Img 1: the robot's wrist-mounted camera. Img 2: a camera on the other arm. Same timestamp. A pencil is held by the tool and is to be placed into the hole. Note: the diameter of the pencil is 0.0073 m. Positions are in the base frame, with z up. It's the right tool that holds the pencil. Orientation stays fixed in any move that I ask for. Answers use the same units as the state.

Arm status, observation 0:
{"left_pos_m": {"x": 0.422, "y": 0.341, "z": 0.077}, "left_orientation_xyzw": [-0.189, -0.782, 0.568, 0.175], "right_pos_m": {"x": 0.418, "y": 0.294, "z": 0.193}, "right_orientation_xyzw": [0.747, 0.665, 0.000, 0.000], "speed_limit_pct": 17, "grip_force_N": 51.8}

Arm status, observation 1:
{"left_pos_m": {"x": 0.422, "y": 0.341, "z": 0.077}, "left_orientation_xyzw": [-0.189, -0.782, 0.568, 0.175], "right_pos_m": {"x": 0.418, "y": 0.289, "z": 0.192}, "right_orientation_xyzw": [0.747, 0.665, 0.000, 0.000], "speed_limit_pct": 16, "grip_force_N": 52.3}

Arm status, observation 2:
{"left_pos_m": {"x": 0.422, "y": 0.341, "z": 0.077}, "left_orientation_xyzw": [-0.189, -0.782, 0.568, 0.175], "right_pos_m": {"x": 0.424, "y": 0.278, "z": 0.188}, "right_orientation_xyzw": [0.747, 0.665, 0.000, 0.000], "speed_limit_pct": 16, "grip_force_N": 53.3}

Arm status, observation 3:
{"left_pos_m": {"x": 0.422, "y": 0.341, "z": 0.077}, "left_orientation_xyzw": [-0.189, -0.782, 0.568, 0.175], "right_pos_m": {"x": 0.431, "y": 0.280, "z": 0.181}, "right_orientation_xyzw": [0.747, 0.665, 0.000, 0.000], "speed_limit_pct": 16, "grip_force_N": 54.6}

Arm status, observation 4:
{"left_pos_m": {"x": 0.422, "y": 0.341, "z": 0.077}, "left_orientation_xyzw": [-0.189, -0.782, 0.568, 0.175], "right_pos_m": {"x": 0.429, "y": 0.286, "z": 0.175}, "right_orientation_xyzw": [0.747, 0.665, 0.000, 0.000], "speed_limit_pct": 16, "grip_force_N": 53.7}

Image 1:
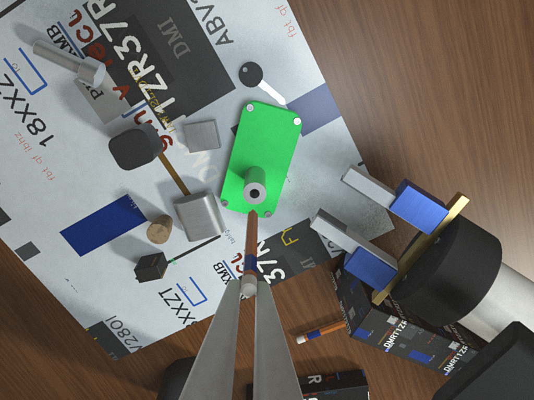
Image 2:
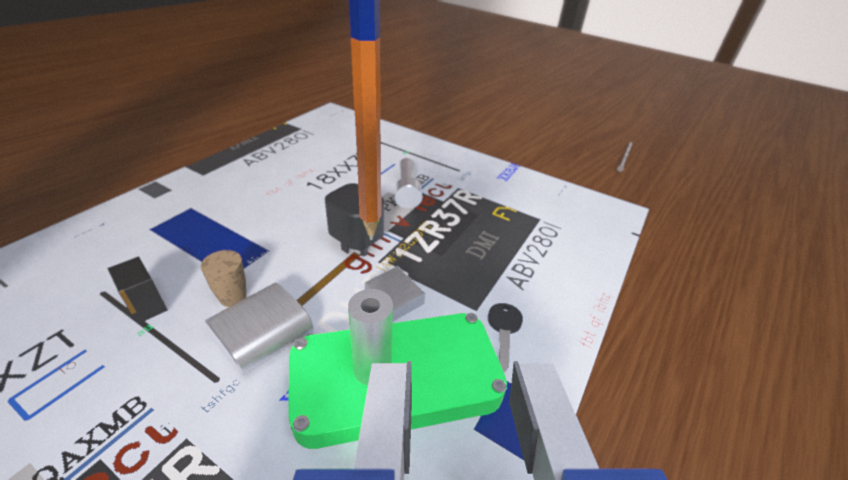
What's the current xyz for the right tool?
{"x": 0.429, "y": 0.286, "z": 0.175}
